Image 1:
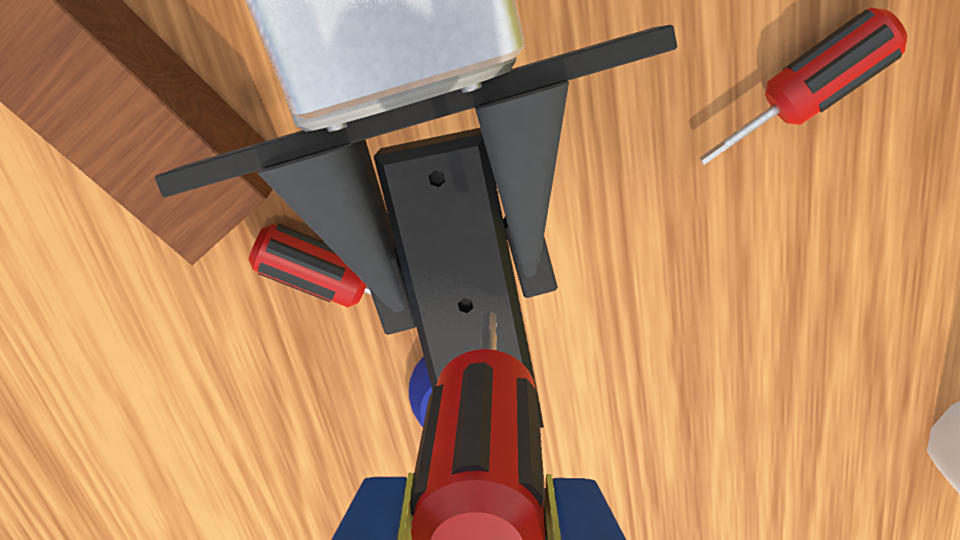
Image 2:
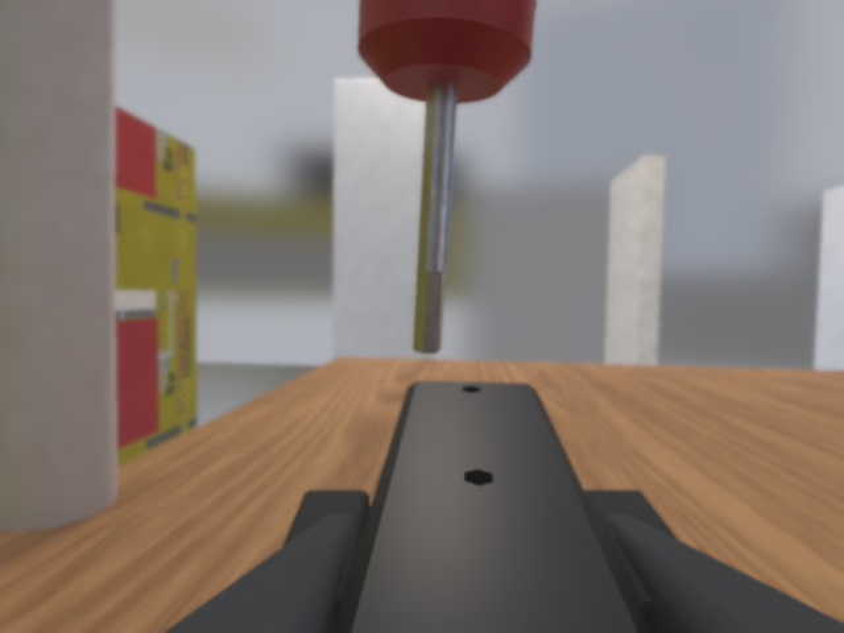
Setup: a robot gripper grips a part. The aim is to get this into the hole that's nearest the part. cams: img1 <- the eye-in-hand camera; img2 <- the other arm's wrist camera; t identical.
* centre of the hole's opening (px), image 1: (465, 305)
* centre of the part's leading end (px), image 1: (490, 317)
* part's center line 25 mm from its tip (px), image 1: (487, 370)
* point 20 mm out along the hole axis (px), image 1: (464, 336)
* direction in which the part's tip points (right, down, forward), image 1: [0.04, -0.37, 0.93]
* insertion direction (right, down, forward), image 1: [0.00, -0.32, 0.95]
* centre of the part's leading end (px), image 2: (426, 351)
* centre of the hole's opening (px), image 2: (478, 477)
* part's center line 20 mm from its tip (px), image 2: (436, 185)
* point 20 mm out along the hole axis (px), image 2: (482, 333)
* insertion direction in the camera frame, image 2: [0.00, 0.98, 0.19]
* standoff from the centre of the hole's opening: 18.3 mm
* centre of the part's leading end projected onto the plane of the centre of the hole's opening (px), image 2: (426, 486)
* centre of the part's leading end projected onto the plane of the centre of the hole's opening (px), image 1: (488, 291)
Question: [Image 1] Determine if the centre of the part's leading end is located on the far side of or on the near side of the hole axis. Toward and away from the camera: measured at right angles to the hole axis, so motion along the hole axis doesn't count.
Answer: near side
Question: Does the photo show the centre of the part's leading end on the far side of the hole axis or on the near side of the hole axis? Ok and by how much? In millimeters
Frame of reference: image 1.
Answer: 4.2 mm to the near side
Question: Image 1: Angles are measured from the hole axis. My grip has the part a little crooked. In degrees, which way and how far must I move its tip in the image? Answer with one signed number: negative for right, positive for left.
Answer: 2°
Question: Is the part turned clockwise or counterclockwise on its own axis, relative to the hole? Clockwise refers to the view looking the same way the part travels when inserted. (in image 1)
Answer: clockwise
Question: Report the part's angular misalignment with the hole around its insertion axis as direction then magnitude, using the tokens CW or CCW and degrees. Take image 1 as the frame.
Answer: CW 12
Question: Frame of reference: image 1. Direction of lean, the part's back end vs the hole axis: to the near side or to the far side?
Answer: far side
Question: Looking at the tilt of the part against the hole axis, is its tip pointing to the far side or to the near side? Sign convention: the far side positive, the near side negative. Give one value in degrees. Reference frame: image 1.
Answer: -3
